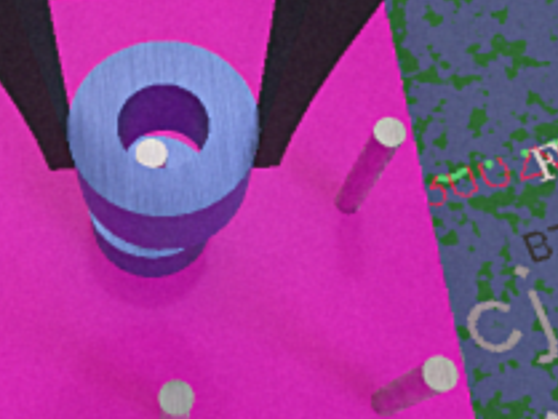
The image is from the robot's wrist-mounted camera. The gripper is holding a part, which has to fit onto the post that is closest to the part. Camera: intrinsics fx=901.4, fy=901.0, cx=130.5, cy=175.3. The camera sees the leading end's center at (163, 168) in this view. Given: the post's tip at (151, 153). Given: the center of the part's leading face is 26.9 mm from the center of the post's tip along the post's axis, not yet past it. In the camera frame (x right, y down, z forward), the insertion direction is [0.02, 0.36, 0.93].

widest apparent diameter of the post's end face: 31 px
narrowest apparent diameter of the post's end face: 29 px
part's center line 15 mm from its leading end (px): (163, 137)
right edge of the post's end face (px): (166, 153)
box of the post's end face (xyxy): [135, 139, 166, 167]
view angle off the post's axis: 22°
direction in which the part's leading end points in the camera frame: [0.04, 0.36, 0.93]
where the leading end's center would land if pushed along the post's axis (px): (162, 212)
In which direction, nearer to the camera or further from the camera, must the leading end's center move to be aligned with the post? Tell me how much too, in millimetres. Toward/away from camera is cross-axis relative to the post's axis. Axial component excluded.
14 mm further
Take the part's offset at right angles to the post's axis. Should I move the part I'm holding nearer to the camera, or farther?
I should move it farther.
